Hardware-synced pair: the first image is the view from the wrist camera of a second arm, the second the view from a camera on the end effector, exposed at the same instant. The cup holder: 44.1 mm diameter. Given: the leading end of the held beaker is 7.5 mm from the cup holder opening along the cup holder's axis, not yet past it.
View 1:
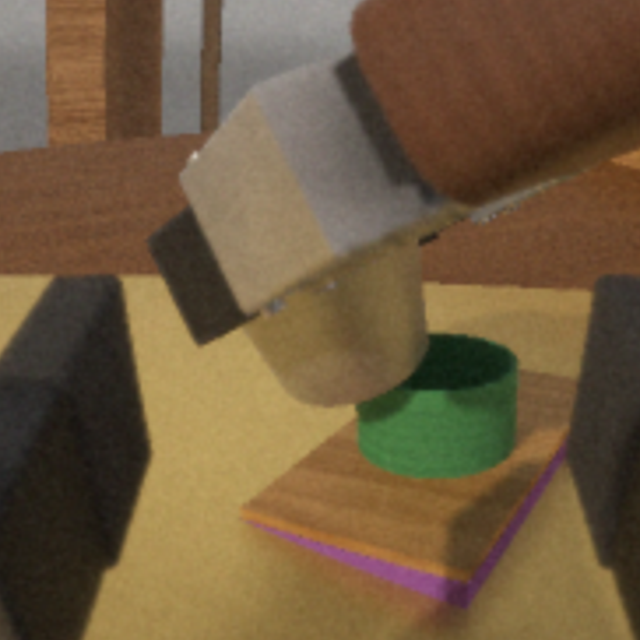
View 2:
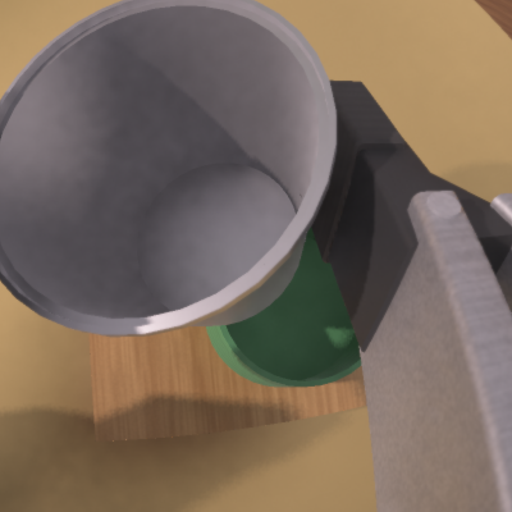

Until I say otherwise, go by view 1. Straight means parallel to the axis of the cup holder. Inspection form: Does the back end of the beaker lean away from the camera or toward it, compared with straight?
The back end leans 16.1° toward the camera.
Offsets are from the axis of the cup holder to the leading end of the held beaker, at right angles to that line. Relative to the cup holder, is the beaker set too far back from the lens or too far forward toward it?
Too far forward toward the lens, 13.2 mm.
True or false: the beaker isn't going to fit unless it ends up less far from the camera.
False
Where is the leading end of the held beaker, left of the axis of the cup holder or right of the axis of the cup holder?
left
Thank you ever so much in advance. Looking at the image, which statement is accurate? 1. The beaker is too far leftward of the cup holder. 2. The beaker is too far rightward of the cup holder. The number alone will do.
1
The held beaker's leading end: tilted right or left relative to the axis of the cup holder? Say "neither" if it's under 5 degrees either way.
right
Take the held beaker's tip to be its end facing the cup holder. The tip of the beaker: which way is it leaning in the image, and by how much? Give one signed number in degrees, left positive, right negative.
-13.3°
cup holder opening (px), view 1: [436, 360]
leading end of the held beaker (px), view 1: [352, 354]
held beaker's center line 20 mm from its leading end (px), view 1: [330, 293]
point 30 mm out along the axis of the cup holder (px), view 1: [434, 257]
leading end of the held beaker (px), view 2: [215, 239]
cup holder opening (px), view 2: [307, 292]
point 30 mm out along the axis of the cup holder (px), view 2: [350, 263]
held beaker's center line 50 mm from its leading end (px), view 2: [132, 133]
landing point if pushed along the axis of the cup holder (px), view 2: [212, 247]
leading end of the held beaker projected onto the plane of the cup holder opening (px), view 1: [354, 380]
